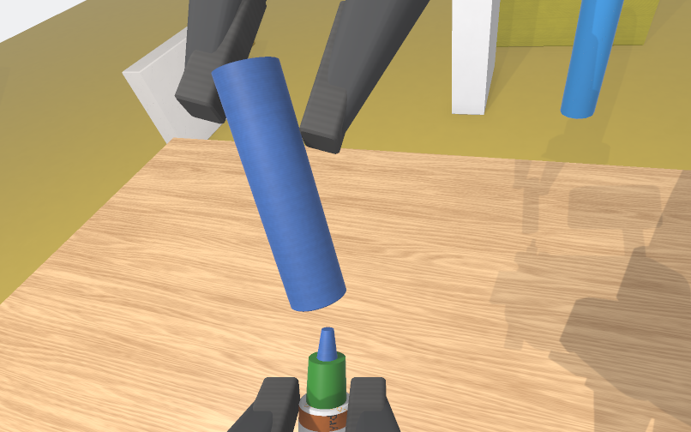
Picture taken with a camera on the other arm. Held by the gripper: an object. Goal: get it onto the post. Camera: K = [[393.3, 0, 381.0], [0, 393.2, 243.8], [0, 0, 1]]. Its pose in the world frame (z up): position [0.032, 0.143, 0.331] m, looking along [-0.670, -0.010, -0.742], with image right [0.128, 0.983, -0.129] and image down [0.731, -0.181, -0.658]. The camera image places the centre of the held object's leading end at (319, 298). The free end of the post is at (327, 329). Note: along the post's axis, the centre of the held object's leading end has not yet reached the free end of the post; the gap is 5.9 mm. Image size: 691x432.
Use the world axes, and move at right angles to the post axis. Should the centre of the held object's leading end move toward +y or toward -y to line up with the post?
+y
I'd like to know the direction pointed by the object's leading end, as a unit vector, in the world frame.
[0.52, 0.06, -0.85]
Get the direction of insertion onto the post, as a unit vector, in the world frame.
[0.65, -0.21, -0.73]
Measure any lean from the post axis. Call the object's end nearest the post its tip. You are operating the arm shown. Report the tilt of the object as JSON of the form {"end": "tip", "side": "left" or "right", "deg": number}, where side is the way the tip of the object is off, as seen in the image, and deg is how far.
{"end": "tip", "side": "right", "deg": 17}
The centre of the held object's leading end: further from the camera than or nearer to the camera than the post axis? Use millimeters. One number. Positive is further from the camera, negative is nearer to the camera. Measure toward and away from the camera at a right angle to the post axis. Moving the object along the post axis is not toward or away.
4.6
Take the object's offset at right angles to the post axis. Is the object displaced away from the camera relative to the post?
Yes
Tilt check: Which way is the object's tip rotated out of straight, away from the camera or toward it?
The tip is rotated 8° away from the camera.
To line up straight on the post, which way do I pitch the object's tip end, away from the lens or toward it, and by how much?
Toward the lens, 8°
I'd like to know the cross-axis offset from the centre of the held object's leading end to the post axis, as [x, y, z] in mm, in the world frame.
[3.6, 2.6, 2.4]
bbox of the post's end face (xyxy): [321, 327, 333, 331]
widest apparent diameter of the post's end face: 12 px
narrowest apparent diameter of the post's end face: 4 px
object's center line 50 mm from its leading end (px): (247, 72)
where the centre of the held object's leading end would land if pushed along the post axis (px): (318, 322)
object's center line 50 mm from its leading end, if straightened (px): (322, 75)
